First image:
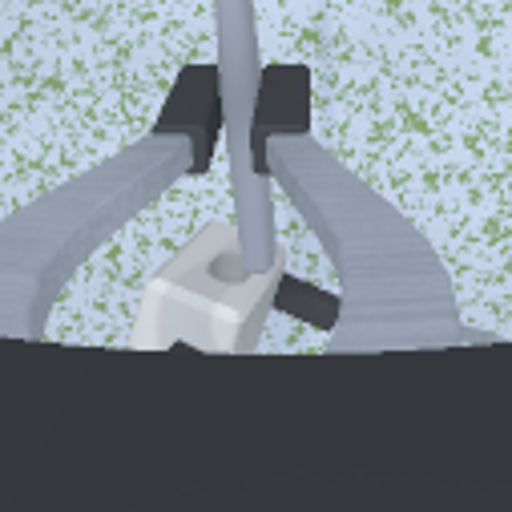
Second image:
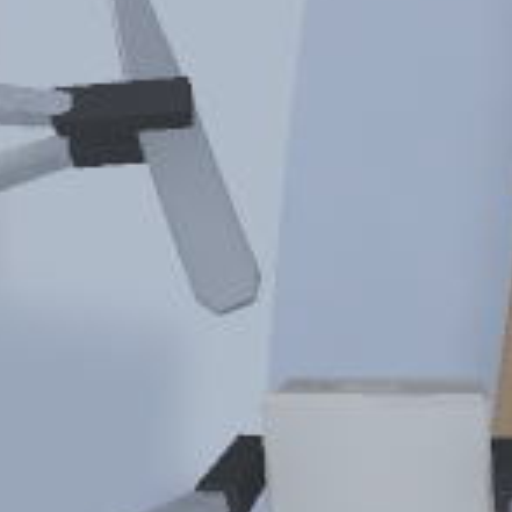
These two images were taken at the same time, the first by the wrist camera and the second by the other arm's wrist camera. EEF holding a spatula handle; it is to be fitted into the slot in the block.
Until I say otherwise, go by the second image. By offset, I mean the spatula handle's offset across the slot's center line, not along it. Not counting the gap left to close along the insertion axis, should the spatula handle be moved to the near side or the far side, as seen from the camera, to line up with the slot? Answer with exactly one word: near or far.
far
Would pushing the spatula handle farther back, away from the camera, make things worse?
No
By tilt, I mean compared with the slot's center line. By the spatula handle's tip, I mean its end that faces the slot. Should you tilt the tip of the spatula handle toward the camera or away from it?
away
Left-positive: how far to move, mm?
-25.8 mm
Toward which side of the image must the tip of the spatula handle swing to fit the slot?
Left
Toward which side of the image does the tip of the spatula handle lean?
Right
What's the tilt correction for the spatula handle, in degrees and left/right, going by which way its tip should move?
22° left
